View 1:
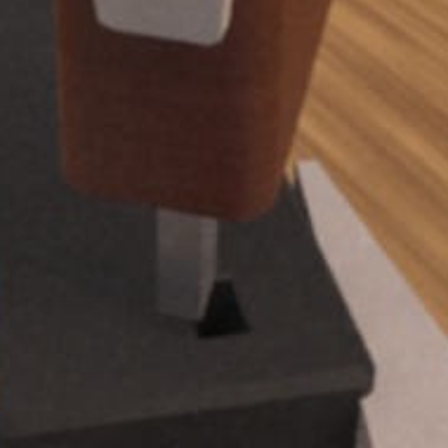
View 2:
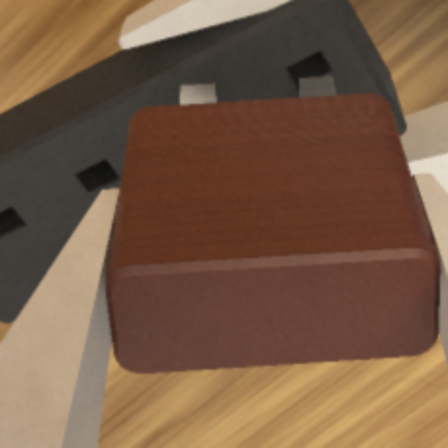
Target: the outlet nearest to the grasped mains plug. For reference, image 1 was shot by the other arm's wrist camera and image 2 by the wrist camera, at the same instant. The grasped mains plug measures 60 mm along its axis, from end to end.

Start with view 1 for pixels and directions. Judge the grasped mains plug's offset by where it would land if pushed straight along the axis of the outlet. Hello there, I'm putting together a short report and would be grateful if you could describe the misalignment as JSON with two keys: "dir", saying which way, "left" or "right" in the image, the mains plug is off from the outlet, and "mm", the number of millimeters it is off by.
{"dir": "right", "mm": 2.4}
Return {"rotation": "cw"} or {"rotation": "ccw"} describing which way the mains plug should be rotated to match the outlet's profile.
{"rotation": "ccw"}
